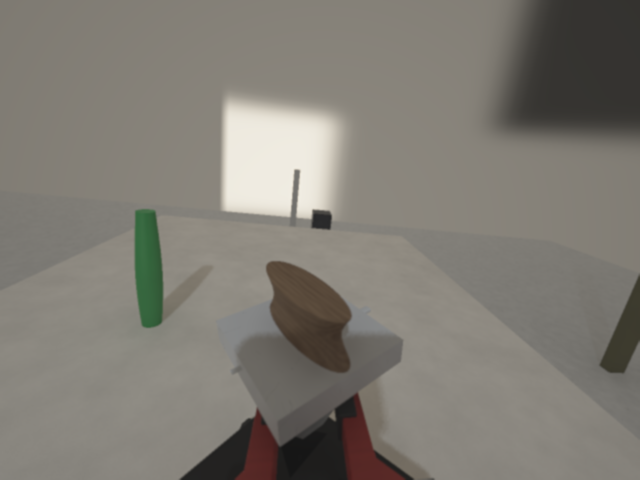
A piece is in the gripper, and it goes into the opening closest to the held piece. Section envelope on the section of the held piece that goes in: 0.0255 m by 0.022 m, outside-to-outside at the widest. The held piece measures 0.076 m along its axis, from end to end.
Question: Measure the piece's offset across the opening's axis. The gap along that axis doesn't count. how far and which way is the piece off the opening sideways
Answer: 4.5 mm right

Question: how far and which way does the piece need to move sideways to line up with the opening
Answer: 4.5 mm left

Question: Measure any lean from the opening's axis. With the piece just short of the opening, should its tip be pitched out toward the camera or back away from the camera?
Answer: Out toward the camera

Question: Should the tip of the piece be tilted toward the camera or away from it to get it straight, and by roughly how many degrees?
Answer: Toward the camera, 6.0°

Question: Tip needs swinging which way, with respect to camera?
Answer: Toward the camera.

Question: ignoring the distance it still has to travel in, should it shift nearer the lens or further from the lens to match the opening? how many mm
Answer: nearer the lens, 5.8 mm

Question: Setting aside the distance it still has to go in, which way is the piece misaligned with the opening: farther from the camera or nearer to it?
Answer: Farther

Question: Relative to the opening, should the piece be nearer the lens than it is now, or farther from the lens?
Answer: Nearer

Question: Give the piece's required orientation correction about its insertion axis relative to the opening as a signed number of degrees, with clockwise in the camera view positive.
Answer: -17.0°

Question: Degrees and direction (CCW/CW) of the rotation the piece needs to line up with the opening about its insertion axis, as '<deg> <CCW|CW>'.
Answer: 17.0 CCW

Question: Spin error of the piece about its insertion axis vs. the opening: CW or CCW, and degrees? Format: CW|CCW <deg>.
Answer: CW 17.0

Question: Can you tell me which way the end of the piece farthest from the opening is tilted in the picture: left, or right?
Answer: Left

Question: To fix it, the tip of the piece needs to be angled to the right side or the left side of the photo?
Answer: It needs to be angled to the left side.

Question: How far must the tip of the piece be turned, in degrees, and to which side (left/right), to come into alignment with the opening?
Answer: 6.8 degrees, left
